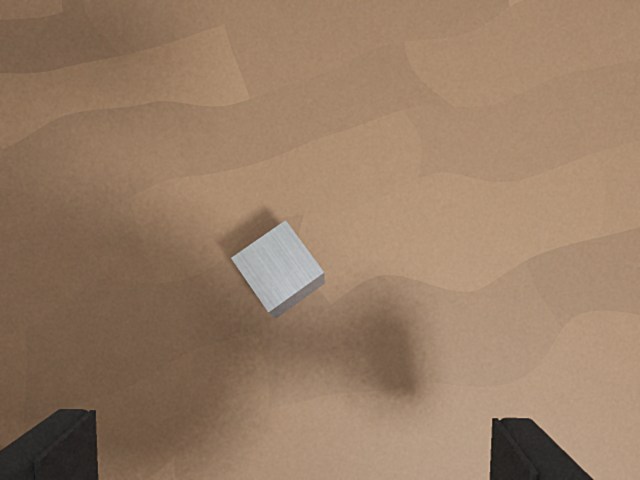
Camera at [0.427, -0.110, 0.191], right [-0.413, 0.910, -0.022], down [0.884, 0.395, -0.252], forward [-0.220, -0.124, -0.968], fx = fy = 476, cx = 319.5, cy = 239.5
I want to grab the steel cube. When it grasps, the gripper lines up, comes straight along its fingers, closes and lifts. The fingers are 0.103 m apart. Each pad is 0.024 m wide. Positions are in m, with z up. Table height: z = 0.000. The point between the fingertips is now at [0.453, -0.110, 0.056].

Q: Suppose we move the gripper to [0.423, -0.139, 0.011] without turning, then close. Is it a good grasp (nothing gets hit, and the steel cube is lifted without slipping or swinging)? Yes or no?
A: No
